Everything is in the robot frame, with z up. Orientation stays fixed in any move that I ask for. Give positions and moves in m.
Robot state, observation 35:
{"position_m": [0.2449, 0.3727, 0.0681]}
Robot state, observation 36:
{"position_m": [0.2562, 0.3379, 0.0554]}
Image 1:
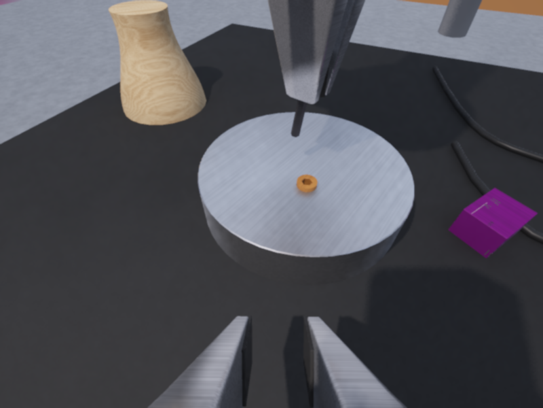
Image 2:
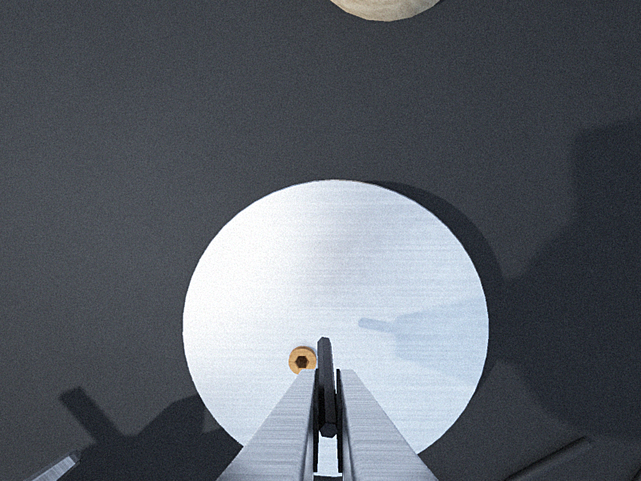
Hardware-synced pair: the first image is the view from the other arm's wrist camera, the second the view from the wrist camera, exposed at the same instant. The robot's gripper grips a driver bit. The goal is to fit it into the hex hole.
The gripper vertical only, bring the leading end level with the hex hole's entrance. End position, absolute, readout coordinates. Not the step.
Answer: [0.2562, 0.3379, 0.0383]
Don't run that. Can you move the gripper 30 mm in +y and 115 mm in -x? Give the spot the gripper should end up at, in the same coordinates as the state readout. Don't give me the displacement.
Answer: [0.1412, 0.3679, 0.0554]
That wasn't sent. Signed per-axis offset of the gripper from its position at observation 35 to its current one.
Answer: [0.0113, -0.0348, -0.0127]
